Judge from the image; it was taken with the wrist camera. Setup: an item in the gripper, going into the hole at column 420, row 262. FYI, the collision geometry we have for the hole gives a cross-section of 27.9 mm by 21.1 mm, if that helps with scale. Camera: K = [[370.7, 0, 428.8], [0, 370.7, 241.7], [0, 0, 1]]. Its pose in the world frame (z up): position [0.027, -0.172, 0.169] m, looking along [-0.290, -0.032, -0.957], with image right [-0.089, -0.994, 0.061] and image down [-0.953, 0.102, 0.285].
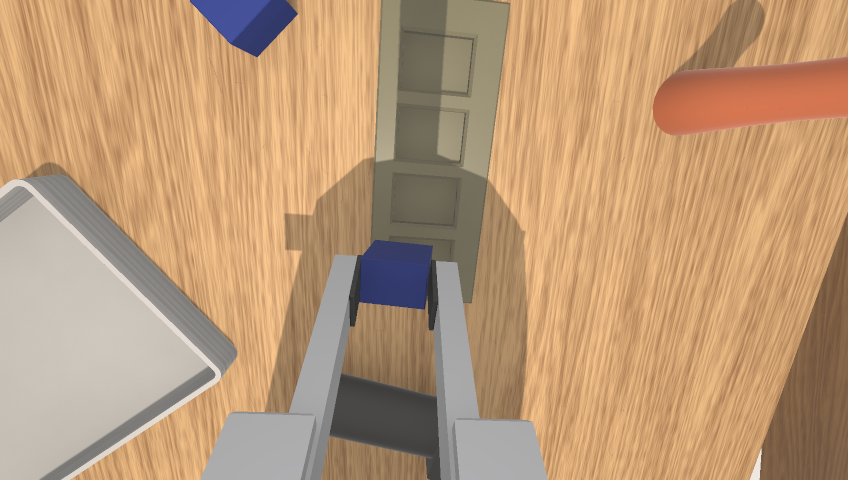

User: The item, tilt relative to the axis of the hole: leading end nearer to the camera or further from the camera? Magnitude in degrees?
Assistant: 1° further

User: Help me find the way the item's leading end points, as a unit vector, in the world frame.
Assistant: [-0.03, -0.12, -0.99]

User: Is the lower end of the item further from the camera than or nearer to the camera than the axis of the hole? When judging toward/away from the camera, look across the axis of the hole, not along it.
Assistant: Nearer

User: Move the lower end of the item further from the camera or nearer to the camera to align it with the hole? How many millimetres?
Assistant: 6.6 mm further

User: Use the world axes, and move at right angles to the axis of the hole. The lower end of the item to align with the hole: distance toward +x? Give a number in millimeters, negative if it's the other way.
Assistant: -7.0

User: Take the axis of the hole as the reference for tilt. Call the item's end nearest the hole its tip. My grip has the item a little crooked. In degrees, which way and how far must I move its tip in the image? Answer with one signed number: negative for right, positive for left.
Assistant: 7°

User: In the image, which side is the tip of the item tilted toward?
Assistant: Right

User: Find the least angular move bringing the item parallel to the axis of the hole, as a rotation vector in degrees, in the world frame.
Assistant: [7, -2, 0]

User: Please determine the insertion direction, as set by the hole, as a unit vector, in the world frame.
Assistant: [0.00, 0.00, -1.00]

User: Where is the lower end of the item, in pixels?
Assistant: (402, 262)

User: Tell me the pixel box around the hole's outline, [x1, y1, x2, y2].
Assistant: [388, 238, 452, 284]

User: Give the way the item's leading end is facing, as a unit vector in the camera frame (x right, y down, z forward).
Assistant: [0.07, -0.27, 0.96]

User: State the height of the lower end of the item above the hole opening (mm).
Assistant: 17.3

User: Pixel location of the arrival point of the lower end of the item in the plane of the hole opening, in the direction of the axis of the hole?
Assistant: (402, 249)
